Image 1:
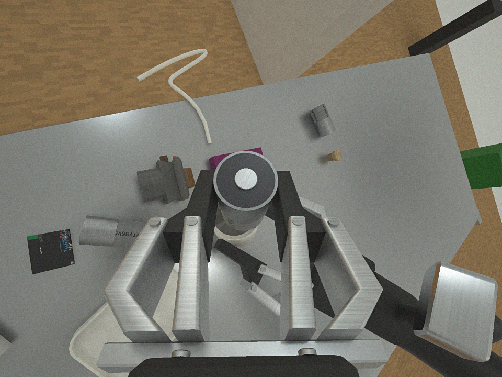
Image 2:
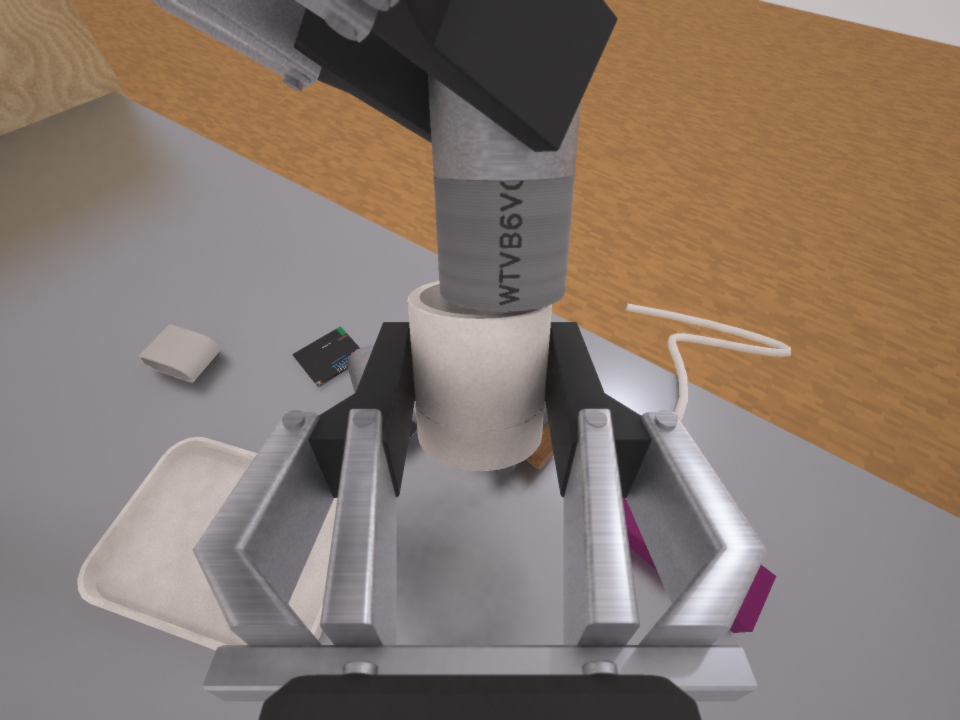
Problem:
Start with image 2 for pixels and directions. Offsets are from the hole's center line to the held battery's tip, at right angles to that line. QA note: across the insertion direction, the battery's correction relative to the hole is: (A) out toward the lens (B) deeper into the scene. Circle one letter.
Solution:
B
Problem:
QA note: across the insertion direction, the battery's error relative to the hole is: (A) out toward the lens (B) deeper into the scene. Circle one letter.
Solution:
A
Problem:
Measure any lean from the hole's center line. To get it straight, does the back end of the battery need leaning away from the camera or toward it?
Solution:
Away from the camera
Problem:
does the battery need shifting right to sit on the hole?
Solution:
no
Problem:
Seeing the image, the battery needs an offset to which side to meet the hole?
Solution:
The left
